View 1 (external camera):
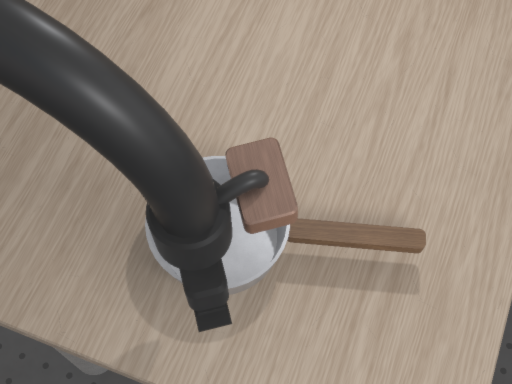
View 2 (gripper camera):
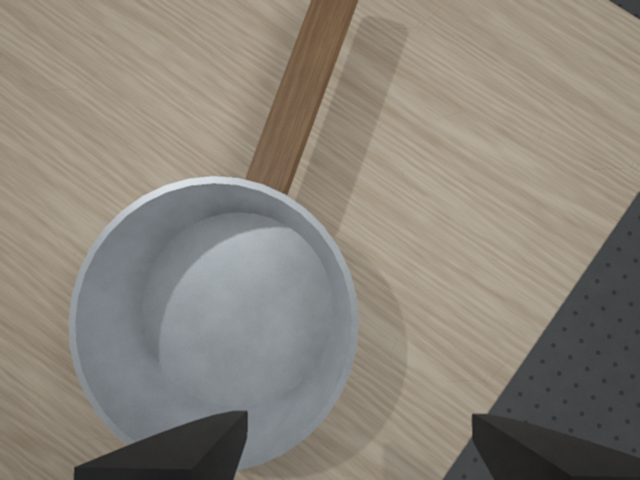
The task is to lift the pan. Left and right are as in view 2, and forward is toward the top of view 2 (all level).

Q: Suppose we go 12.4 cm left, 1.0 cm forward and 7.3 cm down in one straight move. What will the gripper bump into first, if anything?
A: The pan
